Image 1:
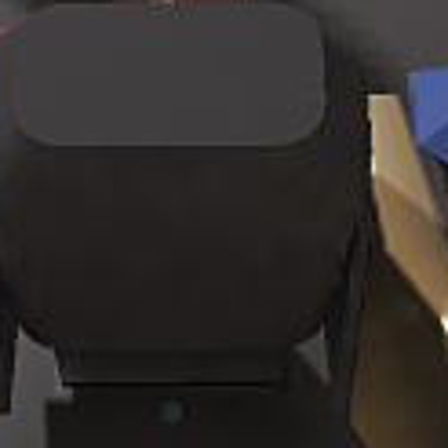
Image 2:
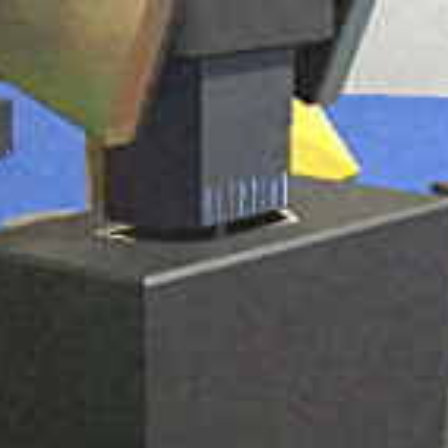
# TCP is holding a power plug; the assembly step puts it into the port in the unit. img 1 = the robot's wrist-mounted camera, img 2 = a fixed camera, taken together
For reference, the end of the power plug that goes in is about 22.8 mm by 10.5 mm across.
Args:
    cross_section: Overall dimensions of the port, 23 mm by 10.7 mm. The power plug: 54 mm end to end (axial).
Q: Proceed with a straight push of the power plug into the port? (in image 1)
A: Yes. It's lined up and straight, so guide it straight in.
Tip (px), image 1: [171, 334]
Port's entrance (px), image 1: [171, 338]
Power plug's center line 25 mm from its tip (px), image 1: [170, 240]
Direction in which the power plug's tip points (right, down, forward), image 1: [0.00, 0.39, 0.92]
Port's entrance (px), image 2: [208, 224]
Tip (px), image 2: [208, 212]
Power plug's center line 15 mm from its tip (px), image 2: [209, 69]
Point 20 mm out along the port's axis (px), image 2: [209, 32]
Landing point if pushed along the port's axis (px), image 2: [208, 224]
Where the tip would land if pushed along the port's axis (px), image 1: [171, 338]
